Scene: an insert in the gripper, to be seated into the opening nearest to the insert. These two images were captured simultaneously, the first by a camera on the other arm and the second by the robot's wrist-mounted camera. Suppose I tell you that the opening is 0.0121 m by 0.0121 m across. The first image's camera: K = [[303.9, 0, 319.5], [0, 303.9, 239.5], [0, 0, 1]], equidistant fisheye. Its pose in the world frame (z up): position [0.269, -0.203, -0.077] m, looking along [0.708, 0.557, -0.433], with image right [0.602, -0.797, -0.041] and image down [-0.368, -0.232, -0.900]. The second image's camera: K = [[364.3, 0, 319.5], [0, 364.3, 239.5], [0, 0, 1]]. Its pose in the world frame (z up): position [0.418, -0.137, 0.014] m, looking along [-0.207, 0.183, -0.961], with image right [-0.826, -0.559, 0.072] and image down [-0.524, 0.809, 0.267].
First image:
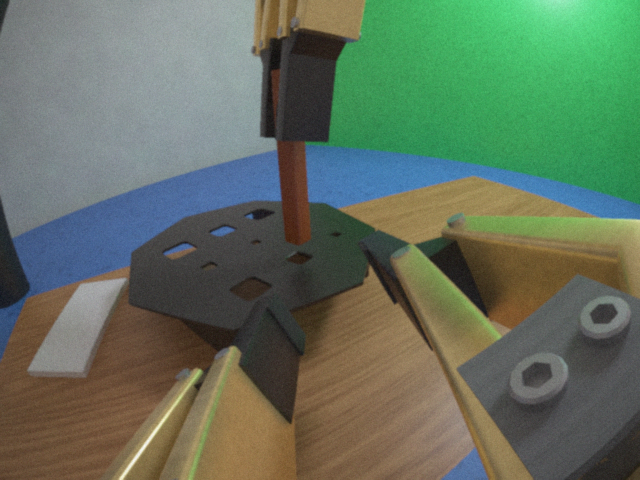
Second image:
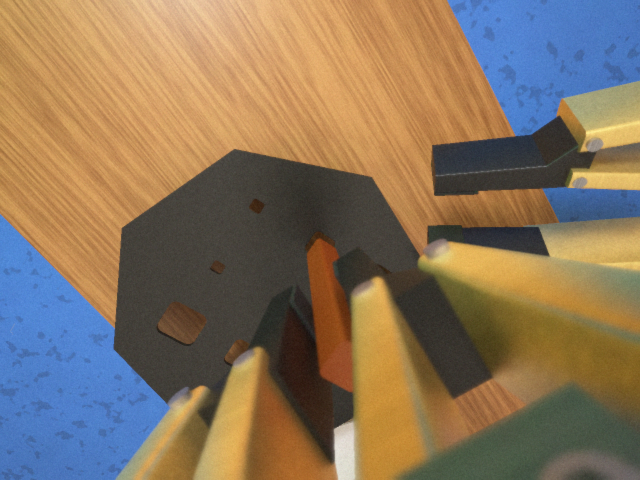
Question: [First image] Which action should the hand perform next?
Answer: It's lined up and straight, so guide it straight in.
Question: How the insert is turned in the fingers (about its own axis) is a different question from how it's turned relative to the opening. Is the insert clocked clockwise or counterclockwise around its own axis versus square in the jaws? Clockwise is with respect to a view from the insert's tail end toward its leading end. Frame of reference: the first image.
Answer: counterclockwise
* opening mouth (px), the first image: (299, 257)
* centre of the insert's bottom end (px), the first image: (298, 239)
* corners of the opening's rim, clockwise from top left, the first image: (284, 259), (298, 250), (314, 256), (300, 265)
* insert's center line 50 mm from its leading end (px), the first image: (291, 147)
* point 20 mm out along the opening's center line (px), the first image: (296, 224)
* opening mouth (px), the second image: (320, 246)
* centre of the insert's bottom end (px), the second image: (321, 252)
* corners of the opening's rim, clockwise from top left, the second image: (317, 230), (337, 242), (323, 262), (303, 249)
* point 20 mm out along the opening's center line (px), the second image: (323, 259)
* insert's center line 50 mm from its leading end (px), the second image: (332, 297)
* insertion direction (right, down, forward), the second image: [-0.07, -0.27, 0.96]
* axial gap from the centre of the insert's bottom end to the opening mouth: 0.0110 m
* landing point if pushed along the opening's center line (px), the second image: (319, 246)
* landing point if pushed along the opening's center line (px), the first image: (299, 257)
